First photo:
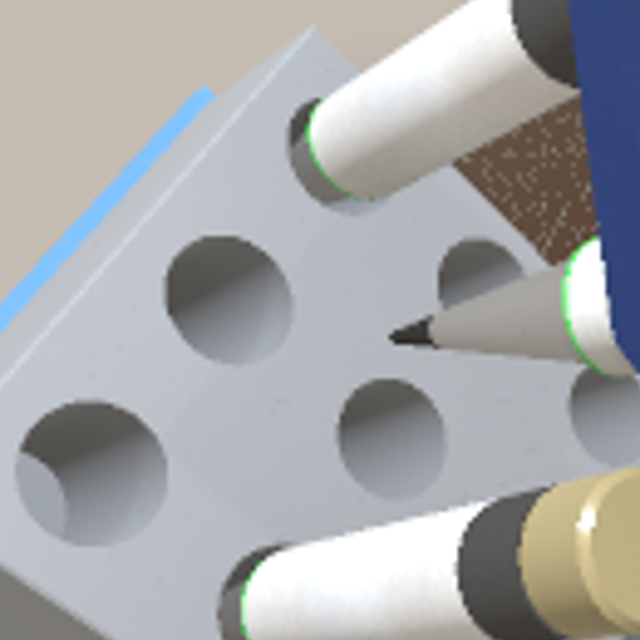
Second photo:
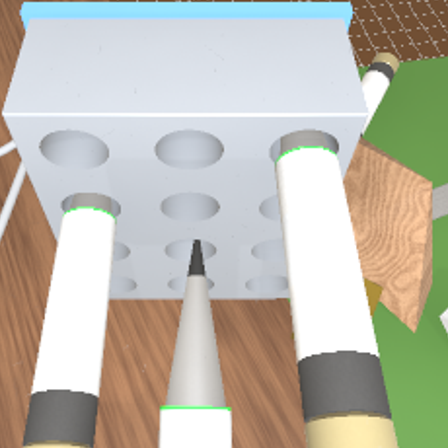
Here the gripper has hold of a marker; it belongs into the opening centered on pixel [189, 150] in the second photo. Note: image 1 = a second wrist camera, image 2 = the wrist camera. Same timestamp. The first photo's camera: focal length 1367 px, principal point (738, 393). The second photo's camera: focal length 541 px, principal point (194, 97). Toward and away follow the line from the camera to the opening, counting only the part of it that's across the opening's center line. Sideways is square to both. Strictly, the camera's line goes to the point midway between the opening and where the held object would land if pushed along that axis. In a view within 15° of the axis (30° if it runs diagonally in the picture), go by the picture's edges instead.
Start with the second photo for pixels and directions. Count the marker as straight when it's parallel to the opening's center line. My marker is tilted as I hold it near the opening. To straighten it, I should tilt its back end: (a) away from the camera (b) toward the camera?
b
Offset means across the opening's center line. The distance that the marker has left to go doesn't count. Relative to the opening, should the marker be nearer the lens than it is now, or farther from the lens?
Nearer
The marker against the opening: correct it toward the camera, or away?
toward the camera
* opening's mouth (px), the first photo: (231, 300)
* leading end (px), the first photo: (394, 337)
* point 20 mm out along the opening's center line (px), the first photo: (296, 265)
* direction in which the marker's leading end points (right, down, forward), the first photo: [-0.81, 0.07, 0.59]
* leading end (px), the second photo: (196, 240)
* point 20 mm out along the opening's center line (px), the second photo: (188, 211)
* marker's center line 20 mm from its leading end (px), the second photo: (196, 312)
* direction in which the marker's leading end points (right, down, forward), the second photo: [0.01, -0.86, 0.51]
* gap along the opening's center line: 20 mm
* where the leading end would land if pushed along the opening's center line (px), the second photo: (196, 182)
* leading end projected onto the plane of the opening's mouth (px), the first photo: (326, 365)
